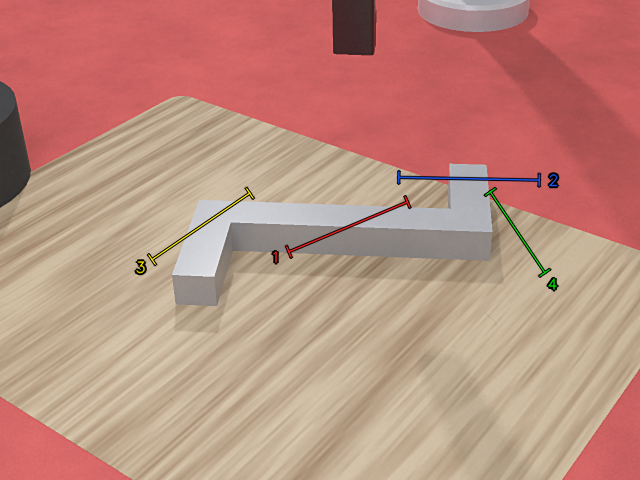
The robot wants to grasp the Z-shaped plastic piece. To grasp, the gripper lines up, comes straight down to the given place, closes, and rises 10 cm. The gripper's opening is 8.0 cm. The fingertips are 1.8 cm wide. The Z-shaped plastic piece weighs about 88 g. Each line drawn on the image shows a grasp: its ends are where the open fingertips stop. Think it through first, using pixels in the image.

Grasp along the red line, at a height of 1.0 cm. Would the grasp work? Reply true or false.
Open fingertips: [288, 251] and [407, 202]
Way in: clear.
The fingers overlap it by 0.8 cm from their tips.
Width at the pads: 5.0 cm
Once gripped, the pads press on it head-on.
Weight: about 88 g
Center of mass: [341, 229], 0.1 cm horizontally from the middle of where it's gripped
The pads can hold that.
Answer: true
